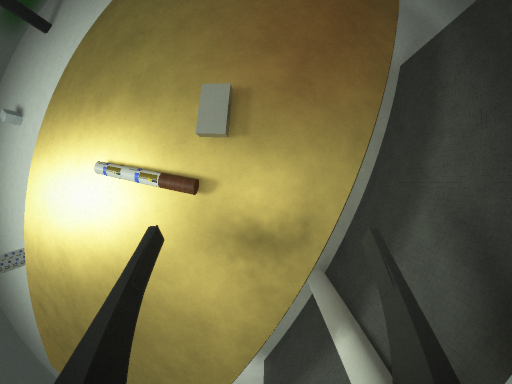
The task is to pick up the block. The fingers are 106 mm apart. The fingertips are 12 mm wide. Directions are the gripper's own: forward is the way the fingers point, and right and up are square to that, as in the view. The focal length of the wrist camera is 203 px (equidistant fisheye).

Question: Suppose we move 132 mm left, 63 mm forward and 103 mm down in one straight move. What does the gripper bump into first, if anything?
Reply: The table

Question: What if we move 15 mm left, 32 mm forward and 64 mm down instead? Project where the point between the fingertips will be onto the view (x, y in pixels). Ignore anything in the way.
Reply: (244, 256)

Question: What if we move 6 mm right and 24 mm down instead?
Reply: (273, 264)

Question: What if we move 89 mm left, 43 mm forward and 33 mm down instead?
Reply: (155, 217)

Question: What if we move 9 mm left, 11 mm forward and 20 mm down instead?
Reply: (246, 244)
